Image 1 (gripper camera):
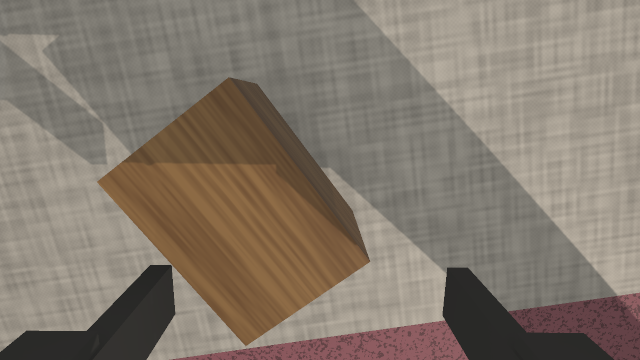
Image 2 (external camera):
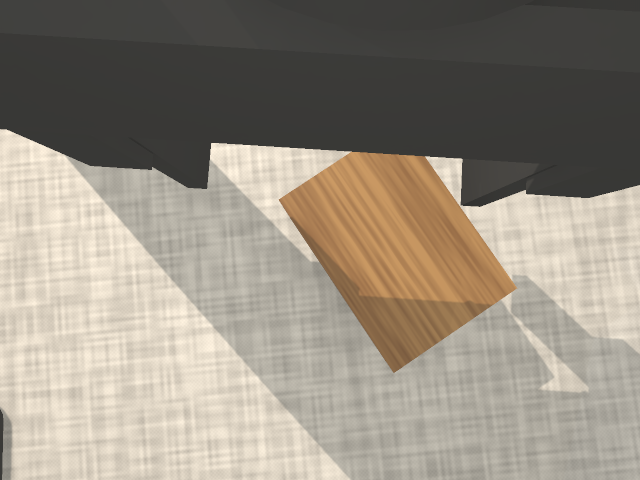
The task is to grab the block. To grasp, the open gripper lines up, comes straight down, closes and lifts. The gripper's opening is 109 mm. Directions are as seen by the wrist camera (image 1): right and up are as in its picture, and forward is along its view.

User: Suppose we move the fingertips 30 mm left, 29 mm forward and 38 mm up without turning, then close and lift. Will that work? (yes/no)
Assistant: yes

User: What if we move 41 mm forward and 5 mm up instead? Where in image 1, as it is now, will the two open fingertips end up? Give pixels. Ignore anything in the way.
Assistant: [206, 255] and [417, 256]

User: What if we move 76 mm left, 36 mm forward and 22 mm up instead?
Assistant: [51, 223] and [269, 225]

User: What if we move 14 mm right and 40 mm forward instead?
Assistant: [233, 265] and [444, 266]

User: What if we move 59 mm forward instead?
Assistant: [216, 257] and [408, 259]

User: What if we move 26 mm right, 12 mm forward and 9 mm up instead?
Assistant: [244, 260] and [492, 262]

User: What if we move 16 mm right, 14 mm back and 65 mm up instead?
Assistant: [204, 120] and [499, 125]
